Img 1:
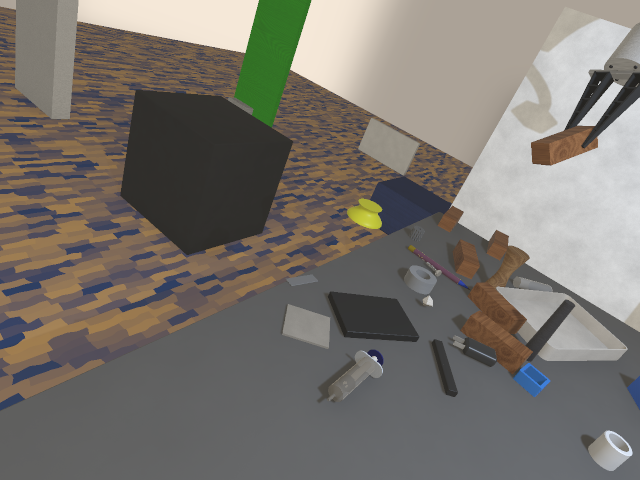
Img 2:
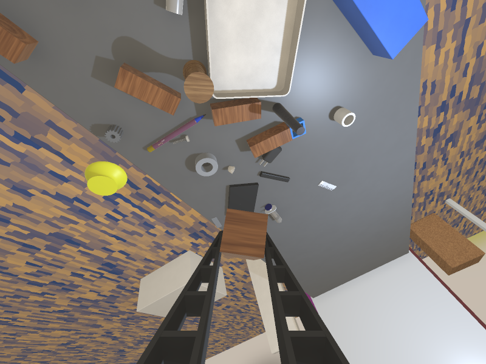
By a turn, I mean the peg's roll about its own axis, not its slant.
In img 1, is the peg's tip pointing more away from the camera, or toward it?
toward
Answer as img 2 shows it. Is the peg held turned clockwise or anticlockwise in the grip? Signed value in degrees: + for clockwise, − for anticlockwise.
8
